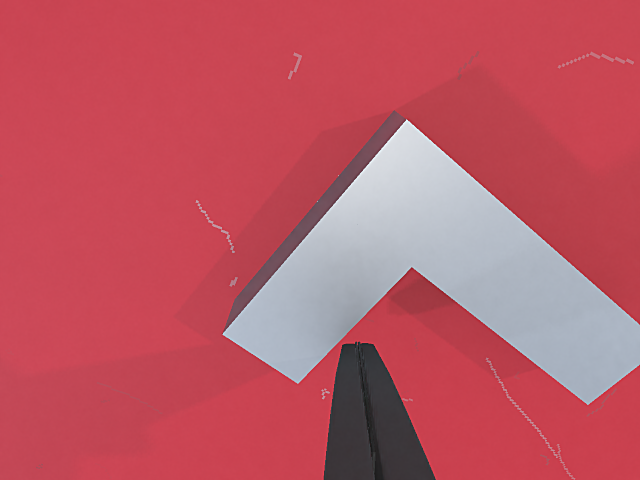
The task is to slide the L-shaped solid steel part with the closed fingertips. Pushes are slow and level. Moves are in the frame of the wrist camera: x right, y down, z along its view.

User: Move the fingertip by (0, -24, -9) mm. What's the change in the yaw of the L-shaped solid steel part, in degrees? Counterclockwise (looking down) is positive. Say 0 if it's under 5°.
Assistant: -17
